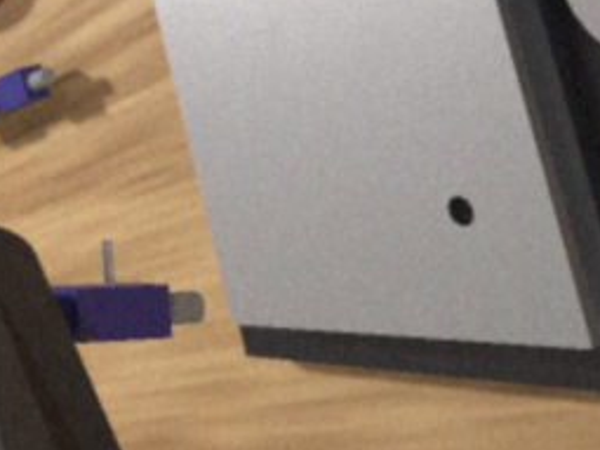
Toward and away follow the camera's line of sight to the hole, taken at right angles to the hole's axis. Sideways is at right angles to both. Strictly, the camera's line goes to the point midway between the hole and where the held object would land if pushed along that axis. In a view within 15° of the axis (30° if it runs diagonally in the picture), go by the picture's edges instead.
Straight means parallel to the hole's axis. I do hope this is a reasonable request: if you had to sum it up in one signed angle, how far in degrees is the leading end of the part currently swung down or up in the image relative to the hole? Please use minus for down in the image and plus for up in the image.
-13°
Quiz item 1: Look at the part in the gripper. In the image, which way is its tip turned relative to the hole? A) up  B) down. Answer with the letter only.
B
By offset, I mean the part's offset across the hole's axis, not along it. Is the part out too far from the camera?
No
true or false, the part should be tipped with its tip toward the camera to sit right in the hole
false
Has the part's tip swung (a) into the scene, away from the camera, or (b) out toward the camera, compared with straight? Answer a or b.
b
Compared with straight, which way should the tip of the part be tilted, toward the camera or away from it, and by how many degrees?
Away from the camera, 5°
